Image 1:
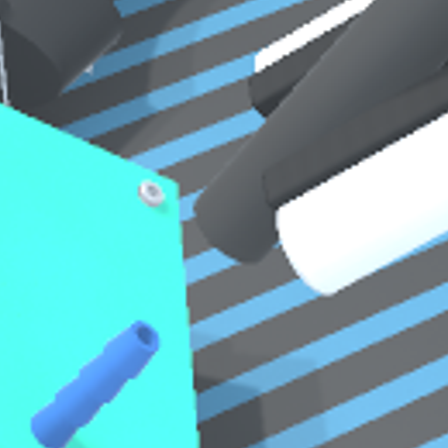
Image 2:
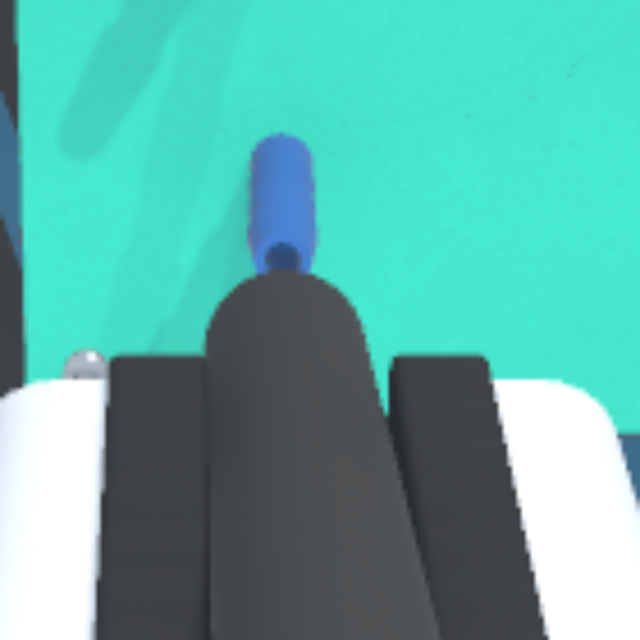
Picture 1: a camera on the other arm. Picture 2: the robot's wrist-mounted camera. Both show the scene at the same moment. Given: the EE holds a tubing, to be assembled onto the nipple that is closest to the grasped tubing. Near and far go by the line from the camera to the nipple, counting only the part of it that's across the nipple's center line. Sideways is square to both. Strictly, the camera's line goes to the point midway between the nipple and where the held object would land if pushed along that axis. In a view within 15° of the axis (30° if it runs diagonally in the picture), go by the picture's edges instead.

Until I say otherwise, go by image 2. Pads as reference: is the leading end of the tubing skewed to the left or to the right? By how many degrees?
0°
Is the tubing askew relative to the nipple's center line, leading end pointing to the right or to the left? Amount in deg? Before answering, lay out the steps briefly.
Leading end at [284, 349]
20 mm back along its center line: [307, 511]
If it were straight, that would be at [287, 520]
The difference has a component of 19.8 px to the right
At about 19.01 px/mm, that's 19.8 / 19.01 = 1.0 mm
Its back end leans asin(1.0 / 20) = 3° that way, so its leading end points to the left
Answer: Left, 3°
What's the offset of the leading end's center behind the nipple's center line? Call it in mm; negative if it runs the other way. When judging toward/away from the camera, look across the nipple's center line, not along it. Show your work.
Image 2: leading end at [284, 349], nipple at [282, 261]
Image 1: leading end at [229, 229], nipple at [146, 336]
Let g be the gap along the axis, d the offset away from image 2's camera, and s the offset to the right in image 2
s ≈ 0.1 mm
In image 2 it looks 5.2 mm out along the axis: 0.37 g + 0.93 d = 5.2
In image 1 it looks 15.2 mm out along the axis: 0.79 g + 0.36 d + 0.5 s = 15.2
Solving: g = 20.3 mm, d = -2.5 mm
Answer: -2.5
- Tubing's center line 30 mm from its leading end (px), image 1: [385, 57]
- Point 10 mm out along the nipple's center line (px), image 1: [194, 288]
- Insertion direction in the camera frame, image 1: [-0.59, 0.65, 0.47]
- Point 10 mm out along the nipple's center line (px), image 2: [283, 318]
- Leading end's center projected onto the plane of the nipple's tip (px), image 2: [283, 228]
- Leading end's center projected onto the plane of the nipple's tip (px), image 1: [128, 328]
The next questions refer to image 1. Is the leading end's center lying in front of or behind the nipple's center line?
In front
